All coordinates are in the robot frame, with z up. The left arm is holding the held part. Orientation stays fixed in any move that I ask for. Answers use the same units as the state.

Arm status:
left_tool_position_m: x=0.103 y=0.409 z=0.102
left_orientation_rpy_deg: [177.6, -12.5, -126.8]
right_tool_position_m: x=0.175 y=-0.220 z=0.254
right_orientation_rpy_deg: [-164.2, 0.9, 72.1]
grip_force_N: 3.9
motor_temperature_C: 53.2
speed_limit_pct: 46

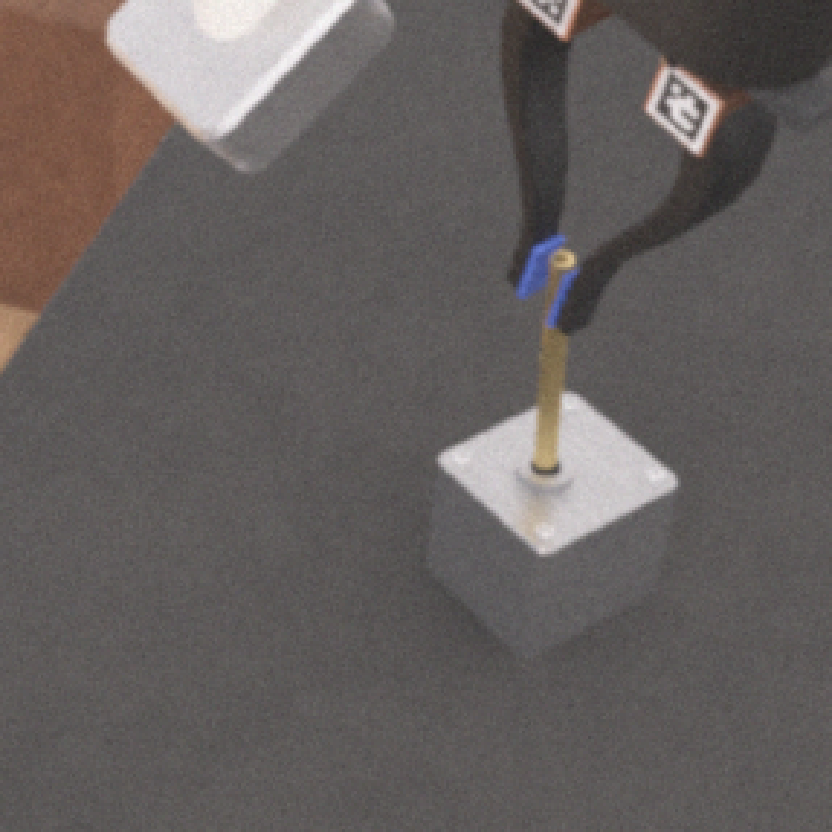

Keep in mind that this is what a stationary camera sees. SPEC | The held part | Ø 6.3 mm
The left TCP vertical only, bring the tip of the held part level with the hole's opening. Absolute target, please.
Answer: x=0.103 y=0.409 z=0.100
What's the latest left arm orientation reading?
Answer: [177.6, -12.5, -126.8]
